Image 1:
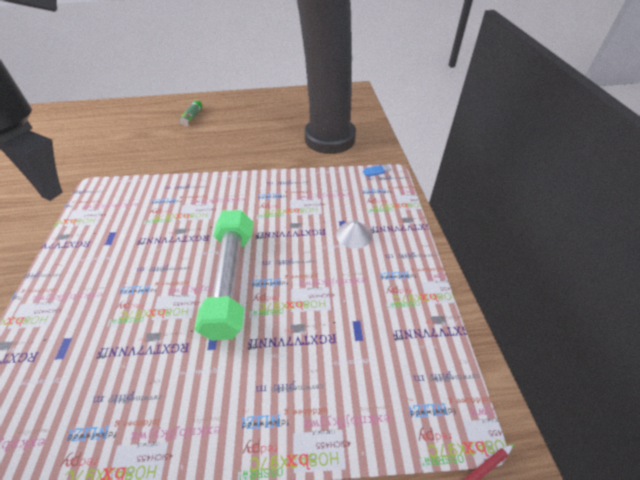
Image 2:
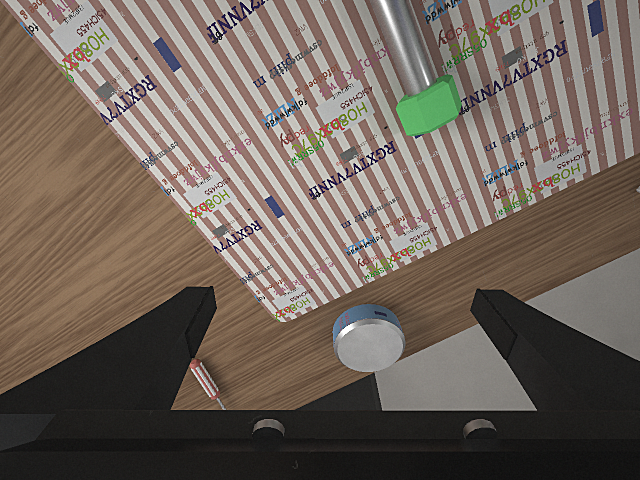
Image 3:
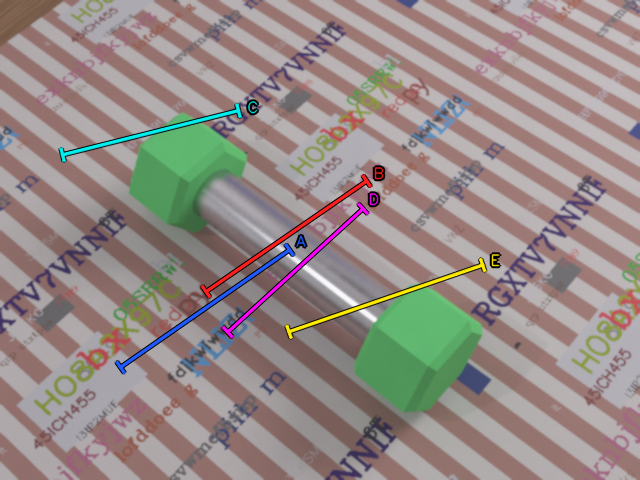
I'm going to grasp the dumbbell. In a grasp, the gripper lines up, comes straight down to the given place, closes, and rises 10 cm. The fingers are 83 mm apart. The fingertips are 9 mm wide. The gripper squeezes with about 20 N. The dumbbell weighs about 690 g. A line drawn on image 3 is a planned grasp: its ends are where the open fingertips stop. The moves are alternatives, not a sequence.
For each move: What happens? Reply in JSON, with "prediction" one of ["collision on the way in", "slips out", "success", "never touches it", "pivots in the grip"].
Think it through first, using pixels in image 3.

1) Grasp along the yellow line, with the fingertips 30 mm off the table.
Open fingertips: [288, 331] and [482, 265]
Way in: clear.
The fingers overlap it by 12 mm from their tips.
They meet a corner or a slope.
That's too steep for friction to hold.
Answer: {"prediction": "slips out"}

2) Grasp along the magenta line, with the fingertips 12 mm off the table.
Open fingertips: [227, 332] and [363, 208]
Way in: clear.
The fingers overlap it by 21 mm from their tips.
Width at the pads: 23 mm
Once gripped, the pads press on it head-on.
Weight: about 690 g
Center of mass: [296, 256], 1 mm horizontally from the middle of where it's gripped
The pads can hold that.
Answer: {"prediction": "success"}
